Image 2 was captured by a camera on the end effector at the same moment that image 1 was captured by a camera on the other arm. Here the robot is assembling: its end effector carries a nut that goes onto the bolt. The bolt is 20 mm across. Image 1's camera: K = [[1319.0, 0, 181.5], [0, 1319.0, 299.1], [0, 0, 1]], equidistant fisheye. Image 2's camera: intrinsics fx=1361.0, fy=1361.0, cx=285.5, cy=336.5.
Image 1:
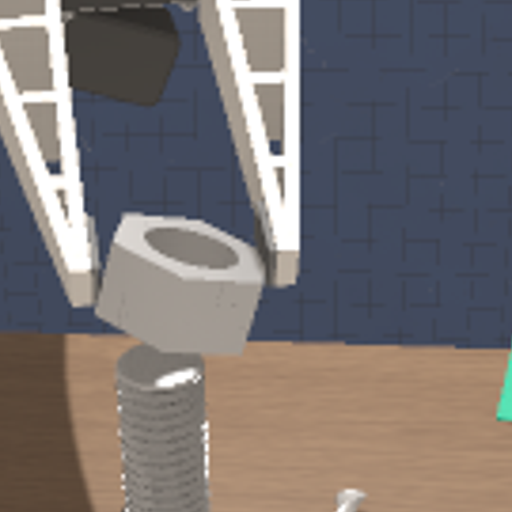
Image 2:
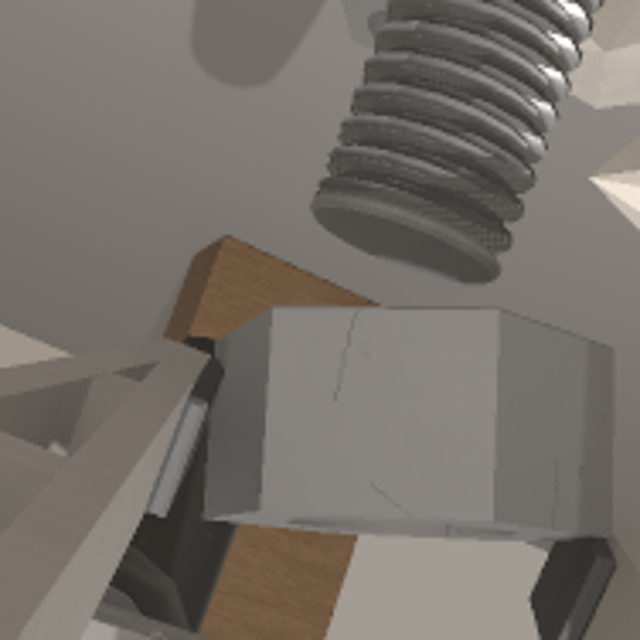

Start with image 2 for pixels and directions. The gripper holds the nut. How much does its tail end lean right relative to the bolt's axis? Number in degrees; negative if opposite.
18
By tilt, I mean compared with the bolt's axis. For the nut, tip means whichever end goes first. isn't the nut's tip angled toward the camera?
no
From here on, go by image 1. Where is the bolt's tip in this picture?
(159, 362)
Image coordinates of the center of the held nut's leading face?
(171, 319)
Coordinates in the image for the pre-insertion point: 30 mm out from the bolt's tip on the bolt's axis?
(152, 239)
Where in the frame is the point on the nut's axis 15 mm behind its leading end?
(189, 256)
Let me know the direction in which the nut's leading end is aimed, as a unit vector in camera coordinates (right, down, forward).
[-0.25, 0.89, 0.38]
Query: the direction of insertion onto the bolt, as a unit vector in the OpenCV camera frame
[0.04, 0.87, 0.49]
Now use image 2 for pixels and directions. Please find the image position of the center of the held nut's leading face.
(408, 342)
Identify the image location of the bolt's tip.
(401, 247)
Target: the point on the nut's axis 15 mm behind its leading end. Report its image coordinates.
(401, 505)
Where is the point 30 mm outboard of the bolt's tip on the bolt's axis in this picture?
(288, 544)
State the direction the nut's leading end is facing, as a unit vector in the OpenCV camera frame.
[0.06, -0.98, 0.19]
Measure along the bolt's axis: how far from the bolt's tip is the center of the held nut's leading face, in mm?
8.8 mm
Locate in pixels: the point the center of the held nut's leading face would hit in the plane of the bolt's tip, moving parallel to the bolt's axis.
(441, 255)
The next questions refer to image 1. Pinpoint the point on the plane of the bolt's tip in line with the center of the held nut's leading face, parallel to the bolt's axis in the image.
(173, 353)
